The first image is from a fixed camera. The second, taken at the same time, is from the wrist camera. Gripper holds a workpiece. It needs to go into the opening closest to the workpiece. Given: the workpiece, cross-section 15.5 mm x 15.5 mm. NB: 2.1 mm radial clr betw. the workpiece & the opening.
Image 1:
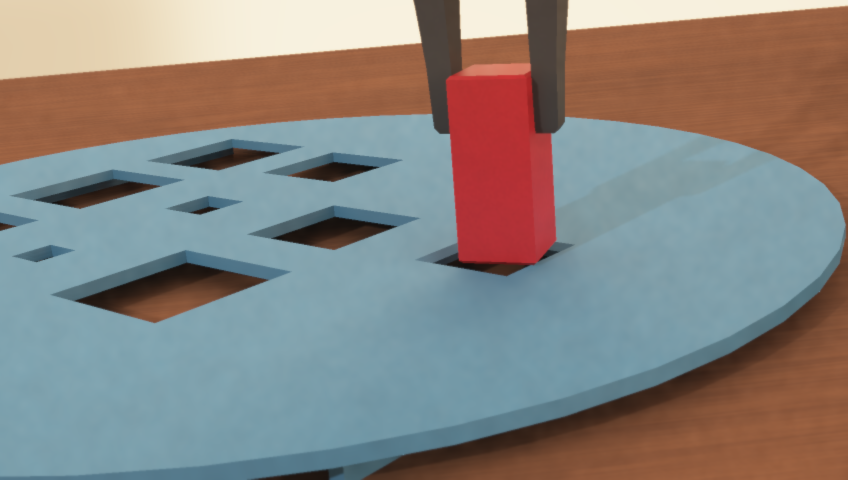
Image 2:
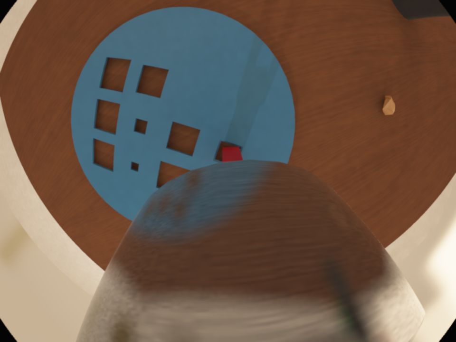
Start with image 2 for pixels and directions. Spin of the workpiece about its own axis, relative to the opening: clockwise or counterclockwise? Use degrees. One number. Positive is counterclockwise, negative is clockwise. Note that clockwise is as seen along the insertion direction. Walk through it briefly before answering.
Across its tip, its midline runs from (223, 154) to (238, 154)
Matched to the opening, that would run from (223, 152) to (237, 157)
So it's rolled about 20° counterclockwise
=> 20

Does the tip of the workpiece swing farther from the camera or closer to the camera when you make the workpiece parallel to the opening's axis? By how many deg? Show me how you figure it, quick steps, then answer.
Tip at (230, 154)
10 mm back along its center line: (231, 158)
If it were straight, that would be at (231, 158)
The difference has a component of 0.0 px farther from the camera
At about 1.04 px/mm, that's 0.0 / 1.04 = 0.0 mm
Its back end leans asin(0.0 / 10) = 0° that way
=> 0°

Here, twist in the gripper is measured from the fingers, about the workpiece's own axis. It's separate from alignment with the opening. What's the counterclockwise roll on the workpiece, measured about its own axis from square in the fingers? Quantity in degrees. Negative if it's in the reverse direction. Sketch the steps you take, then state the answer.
Across its tip, its midline runs from (223, 154) to (238, 154)
Square in the fingers, that would run from (223, 154) to (238, 154)
So it's rolled about 0°
=> 0

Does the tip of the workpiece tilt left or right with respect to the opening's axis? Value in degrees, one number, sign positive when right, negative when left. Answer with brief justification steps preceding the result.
Tip at (230, 154)
10 mm back along its center line: (231, 158)
If it were straight, that would be at (231, 158)
The difference has a component of 0.0 px left
At about 1.11 px/mm, that's 0.0 / 1.11 = 0.0 mm
Its back end leans asin(0.0 / 10) = 0° that way
=> 0

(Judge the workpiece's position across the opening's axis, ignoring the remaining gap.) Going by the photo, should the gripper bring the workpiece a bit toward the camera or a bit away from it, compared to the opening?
A bit toward the camera, 1.1 mm.

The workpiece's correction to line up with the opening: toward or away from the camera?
Toward

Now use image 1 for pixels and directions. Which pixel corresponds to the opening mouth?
(495, 252)

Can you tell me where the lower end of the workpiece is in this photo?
(508, 253)

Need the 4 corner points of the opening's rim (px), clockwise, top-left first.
(425, 258), (486, 234), (564, 245), (504, 272)

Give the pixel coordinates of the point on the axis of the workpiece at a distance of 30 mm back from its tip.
(499, 103)

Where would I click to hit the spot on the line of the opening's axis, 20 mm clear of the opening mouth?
(488, 154)

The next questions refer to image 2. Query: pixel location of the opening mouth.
(227, 153)

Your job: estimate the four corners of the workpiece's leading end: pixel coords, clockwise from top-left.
(223, 147), (238, 147), (238, 161), (223, 161)

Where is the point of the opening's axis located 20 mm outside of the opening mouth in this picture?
(228, 161)

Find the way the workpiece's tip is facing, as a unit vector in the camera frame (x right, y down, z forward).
[-0.02, -0.42, 0.91]

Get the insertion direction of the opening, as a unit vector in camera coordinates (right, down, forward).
[-0.02, -0.42, 0.91]

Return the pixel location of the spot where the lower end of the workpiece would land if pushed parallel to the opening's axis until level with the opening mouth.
(230, 154)

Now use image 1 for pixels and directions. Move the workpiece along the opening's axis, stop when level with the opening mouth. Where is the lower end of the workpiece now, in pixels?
(508, 253)
